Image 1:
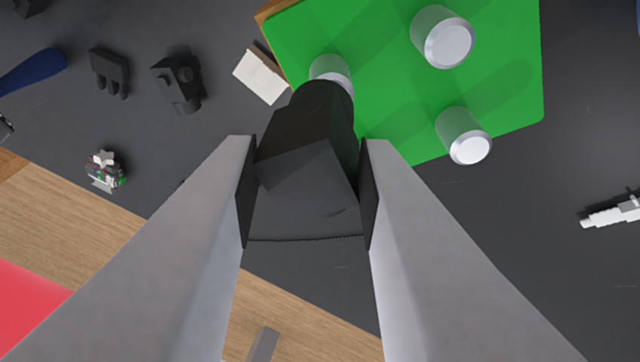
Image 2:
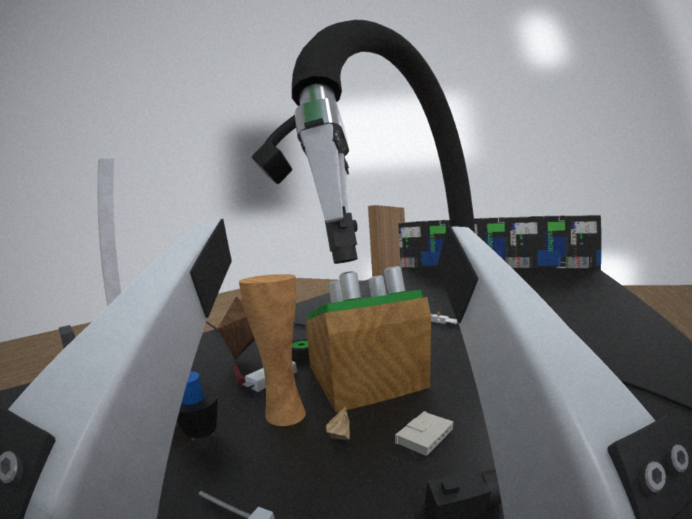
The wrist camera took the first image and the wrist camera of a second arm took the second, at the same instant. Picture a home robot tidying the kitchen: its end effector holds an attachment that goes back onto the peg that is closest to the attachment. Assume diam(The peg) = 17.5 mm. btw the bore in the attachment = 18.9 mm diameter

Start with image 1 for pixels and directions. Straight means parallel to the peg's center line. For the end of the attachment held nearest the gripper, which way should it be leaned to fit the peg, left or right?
right
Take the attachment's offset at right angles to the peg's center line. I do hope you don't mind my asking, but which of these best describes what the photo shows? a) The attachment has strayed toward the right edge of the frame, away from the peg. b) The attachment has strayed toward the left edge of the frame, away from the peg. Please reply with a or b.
b
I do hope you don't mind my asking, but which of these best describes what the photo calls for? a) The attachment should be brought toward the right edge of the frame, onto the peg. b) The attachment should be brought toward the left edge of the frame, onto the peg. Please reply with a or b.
a
